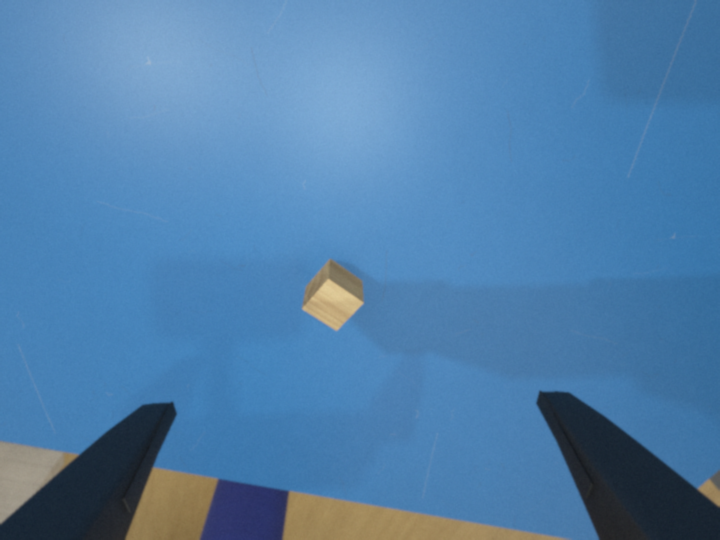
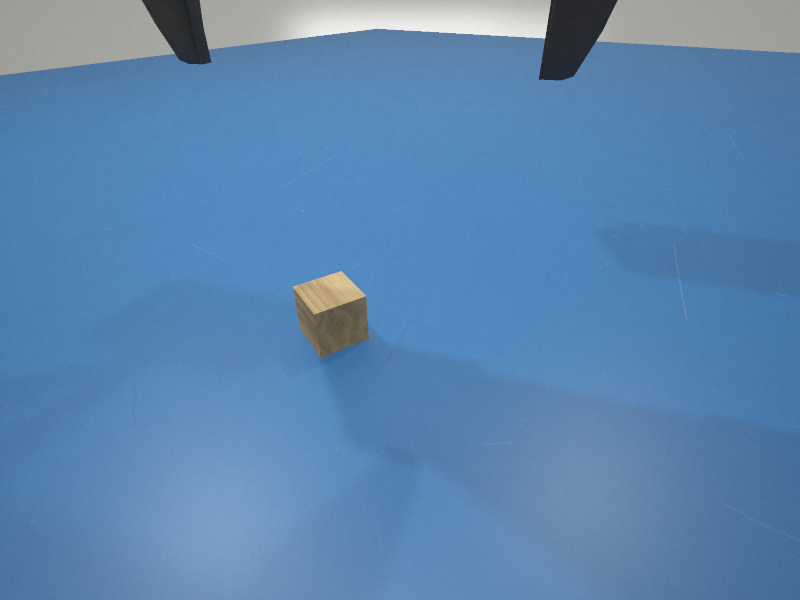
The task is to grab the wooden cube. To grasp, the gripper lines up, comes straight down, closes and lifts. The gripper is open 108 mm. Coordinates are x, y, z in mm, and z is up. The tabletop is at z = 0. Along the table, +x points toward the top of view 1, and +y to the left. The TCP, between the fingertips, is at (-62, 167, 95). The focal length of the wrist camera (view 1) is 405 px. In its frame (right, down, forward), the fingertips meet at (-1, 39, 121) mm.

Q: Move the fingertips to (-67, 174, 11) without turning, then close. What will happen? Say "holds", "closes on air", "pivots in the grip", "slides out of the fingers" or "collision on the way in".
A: slides out of the fingers

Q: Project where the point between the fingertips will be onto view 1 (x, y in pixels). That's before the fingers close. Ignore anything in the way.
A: (338, 276)

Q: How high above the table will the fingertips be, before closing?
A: 11 mm

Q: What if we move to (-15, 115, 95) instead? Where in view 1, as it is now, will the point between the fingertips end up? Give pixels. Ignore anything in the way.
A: (569, 259)

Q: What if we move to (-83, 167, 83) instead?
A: (357, 417)
